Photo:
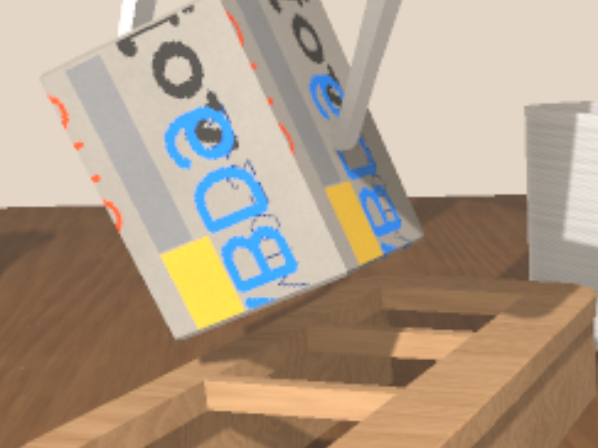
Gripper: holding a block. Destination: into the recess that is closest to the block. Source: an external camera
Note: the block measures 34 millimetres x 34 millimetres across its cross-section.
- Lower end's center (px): (308, 287)
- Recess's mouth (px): (351, 354)
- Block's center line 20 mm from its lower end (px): (255, 178)
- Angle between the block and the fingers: 43°
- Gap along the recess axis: 14.0 mm
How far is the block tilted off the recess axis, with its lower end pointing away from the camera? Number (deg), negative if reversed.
-10
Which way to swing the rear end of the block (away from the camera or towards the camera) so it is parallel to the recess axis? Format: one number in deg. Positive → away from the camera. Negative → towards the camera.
-10
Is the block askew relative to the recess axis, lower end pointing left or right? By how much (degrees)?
20° right
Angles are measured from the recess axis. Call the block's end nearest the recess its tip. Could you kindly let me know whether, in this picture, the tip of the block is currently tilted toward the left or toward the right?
The tip is tilted toward the right.
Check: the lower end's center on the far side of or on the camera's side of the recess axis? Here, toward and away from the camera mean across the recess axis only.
Camera's side
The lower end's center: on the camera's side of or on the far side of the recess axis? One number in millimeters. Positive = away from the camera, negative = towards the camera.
-5.2
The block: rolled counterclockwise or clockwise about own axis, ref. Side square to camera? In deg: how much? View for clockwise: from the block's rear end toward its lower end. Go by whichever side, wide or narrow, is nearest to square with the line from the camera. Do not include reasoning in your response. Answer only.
29° clockwise
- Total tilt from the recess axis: 22°
